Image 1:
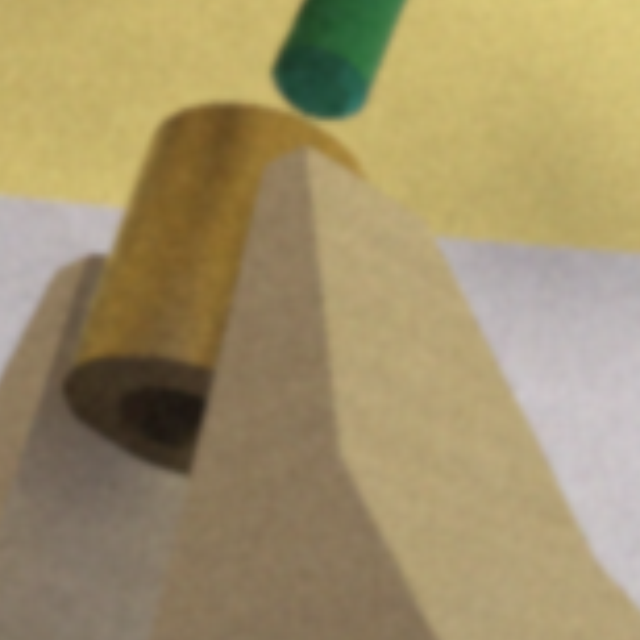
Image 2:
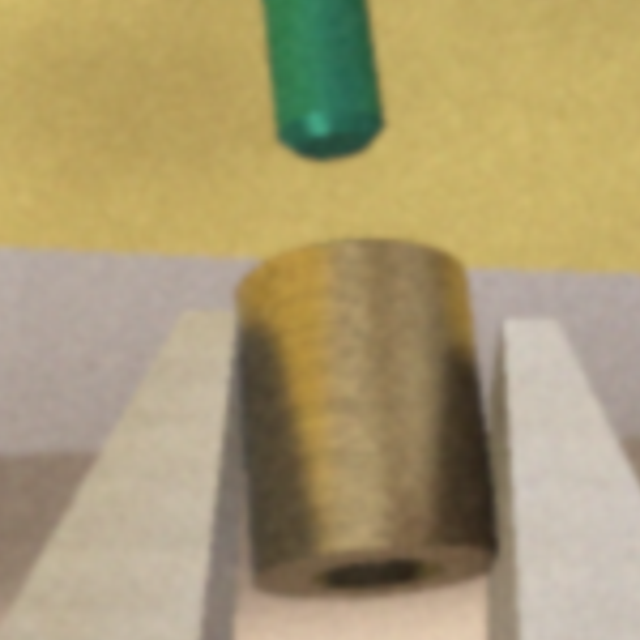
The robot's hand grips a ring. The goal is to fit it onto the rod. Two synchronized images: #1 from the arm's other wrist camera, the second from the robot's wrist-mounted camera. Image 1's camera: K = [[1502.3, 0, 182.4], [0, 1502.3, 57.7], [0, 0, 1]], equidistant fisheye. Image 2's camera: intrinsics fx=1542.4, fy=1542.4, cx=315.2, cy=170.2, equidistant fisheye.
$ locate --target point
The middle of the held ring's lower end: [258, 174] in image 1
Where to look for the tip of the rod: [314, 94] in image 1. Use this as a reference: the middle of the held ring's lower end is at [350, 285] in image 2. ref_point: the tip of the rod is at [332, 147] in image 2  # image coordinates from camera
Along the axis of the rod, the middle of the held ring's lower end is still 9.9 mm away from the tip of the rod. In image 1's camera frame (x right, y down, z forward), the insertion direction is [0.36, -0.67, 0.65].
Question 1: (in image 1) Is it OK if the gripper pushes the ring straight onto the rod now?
No. Tilt the ring's tail end 6 deg to the left, pivoting on its leading end. Move the ring 1.4 mm to the right and 0.7 mm further from the camera. Then guide it straight on.
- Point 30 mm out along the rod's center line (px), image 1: [173, 412]
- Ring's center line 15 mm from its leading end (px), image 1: [206, 349]
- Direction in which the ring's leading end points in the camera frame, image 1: [0.26, -0.73, 0.63]
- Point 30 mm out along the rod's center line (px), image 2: [384, 569]
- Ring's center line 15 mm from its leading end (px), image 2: [369, 492]
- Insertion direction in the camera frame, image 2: [-0.11, -0.93, 0.34]
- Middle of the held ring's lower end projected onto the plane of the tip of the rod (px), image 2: [334, 154]
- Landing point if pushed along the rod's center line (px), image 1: [300, 81]
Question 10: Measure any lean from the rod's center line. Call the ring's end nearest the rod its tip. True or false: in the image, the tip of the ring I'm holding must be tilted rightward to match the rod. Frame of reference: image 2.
False
